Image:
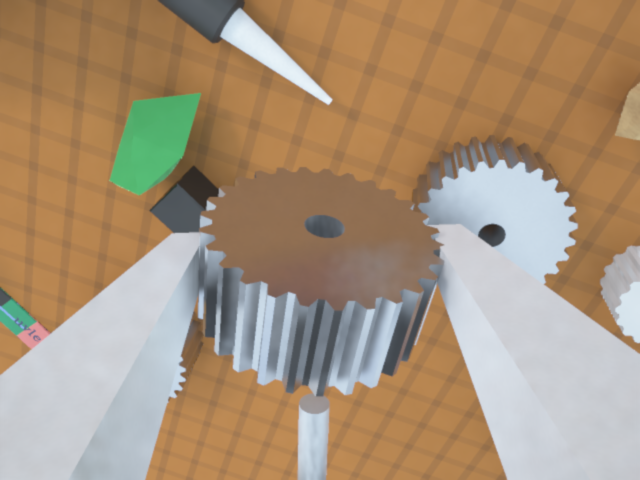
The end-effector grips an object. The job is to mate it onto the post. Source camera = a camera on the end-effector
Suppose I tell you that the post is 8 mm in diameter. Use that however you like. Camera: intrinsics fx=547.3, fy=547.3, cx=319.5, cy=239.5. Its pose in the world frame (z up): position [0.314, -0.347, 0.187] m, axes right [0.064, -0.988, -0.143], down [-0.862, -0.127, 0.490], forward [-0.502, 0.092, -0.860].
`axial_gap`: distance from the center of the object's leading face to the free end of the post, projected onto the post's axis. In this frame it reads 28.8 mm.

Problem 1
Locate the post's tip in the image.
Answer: (314, 403)
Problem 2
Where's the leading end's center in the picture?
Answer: (309, 307)
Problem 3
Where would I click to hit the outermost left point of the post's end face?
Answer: (299, 403)
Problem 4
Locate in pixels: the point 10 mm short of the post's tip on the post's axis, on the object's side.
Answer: (315, 372)
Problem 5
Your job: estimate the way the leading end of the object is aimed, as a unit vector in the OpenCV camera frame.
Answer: [-0.14, 0.81, 0.57]
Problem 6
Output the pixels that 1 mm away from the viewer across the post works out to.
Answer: 2.6
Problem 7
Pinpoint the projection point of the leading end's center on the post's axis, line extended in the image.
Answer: (317, 308)
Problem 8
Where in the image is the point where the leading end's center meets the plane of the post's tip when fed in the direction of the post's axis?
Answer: (307, 402)
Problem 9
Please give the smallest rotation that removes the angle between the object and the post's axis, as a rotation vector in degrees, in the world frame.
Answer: [0, 10, 8]
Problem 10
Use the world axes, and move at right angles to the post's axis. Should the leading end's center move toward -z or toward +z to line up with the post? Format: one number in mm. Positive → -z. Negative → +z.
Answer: 0
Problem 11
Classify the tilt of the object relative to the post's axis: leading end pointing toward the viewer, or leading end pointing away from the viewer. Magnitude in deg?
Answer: away, 11°
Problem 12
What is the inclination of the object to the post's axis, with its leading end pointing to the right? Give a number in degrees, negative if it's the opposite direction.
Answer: -7
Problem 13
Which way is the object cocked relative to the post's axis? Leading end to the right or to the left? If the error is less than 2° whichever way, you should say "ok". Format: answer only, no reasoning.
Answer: left
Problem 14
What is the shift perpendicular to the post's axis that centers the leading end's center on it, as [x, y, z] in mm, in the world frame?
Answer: [0.1, -1.9, 0.1]
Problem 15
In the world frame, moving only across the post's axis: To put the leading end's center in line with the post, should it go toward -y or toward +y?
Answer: -y
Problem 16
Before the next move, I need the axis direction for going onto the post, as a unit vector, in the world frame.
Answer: [-0.99, -0.05, 0.10]
